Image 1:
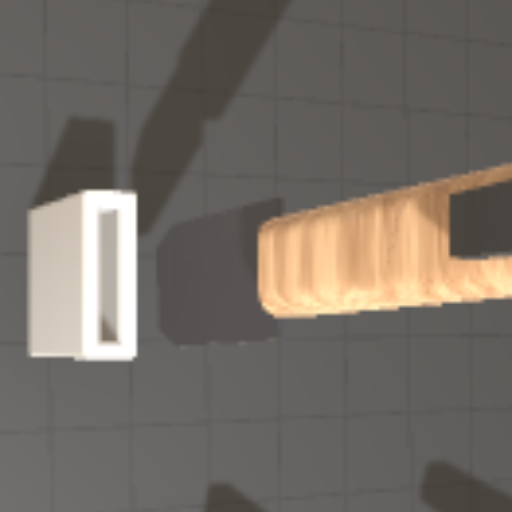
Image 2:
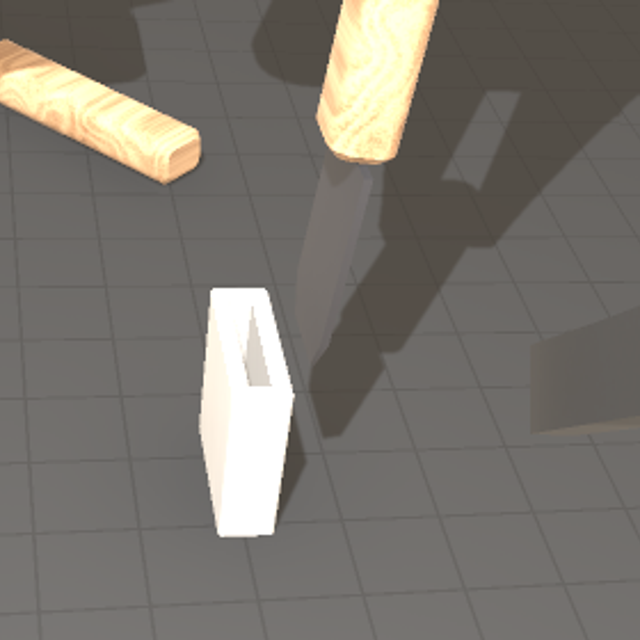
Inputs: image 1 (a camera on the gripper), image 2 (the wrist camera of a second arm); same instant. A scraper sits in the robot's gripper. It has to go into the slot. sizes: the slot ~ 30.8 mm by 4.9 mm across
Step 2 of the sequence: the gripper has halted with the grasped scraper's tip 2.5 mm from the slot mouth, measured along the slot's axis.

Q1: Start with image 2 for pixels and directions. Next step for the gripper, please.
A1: Tilt the scraper's back end 5° left and 4° closer to the camera, pivoting on its tip. Move the scraper 11.3 mm left. Then push it straight in.

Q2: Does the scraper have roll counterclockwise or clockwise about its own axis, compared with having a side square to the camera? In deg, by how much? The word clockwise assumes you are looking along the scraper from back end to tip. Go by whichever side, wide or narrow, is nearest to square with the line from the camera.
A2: 18° counterclockwise
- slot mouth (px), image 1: x=111, y=274
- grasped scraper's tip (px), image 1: x=159, y=288
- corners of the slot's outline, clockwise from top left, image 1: x=101, y=207, x=121, y=208, x=121, y=341, x=101, y=341
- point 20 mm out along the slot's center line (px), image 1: x=148, y=268
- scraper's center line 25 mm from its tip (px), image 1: x=220, y=278
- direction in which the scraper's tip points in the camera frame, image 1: [-0.48, 0.04, 0.88]
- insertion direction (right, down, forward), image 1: [-0.39, 0.00, 0.92]
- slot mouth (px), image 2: x=250, y=340
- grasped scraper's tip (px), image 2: x=304, y=339
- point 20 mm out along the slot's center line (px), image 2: x=260, y=261
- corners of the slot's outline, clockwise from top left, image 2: x=230, y=298, x=252, y=298, x=272, y=385, x=249, y=385
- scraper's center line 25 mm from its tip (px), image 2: x=330, y=236
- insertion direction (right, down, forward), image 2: [-0.10, 0.70, 0.71]
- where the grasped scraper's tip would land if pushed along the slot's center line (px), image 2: x=302, y=348
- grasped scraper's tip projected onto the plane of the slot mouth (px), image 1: x=154, y=288
